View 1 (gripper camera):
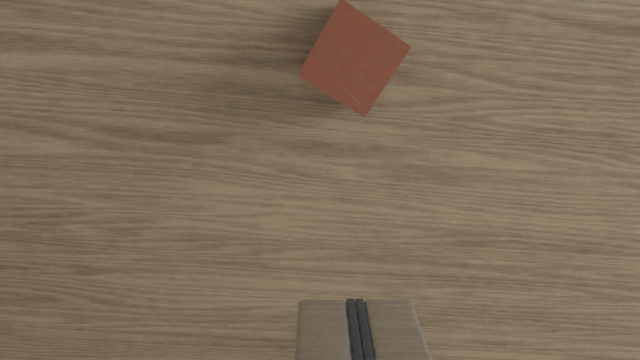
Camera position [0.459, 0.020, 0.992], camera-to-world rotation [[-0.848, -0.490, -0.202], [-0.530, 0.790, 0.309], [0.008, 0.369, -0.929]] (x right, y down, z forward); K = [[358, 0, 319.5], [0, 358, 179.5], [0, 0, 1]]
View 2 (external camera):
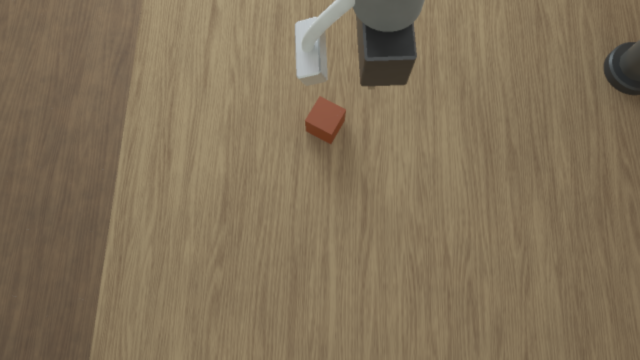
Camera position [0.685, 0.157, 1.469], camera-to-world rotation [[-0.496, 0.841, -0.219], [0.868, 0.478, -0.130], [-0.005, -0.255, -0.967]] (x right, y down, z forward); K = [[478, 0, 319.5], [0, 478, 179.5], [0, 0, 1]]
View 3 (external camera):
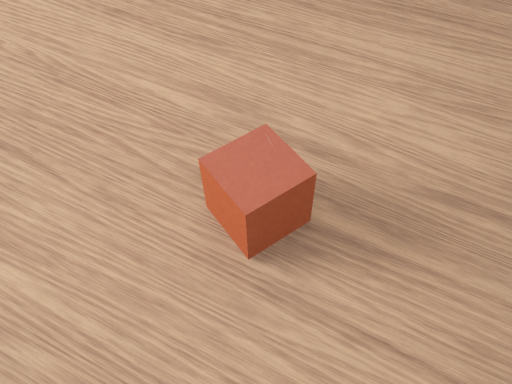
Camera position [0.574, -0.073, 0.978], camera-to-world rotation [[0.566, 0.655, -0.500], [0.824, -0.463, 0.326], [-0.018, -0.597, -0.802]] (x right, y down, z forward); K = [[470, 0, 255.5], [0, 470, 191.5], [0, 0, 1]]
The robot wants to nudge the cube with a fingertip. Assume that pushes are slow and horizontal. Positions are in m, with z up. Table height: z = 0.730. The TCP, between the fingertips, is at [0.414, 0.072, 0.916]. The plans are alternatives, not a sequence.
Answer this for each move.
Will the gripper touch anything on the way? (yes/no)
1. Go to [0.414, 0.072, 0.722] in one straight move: yes
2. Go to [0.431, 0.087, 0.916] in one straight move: no
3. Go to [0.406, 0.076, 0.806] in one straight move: no
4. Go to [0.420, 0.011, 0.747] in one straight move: yes
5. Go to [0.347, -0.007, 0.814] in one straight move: no
